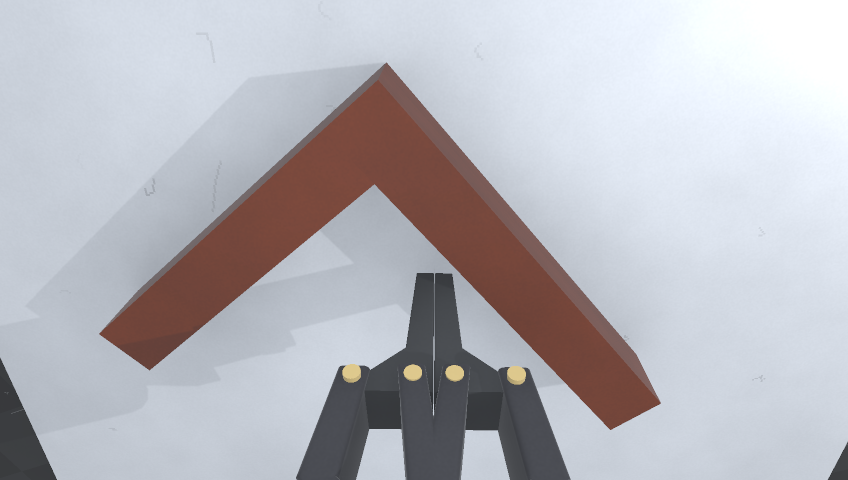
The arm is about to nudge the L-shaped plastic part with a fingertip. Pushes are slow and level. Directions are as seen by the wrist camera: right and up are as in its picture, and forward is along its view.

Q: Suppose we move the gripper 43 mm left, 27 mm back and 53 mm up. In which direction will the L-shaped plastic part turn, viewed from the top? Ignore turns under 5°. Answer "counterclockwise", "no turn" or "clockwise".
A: no turn

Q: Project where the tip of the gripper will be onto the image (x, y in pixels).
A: (275, 104)

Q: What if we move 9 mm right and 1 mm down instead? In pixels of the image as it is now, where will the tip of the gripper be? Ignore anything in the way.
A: (461, 294)

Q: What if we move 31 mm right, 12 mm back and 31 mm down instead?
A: (541, 401)
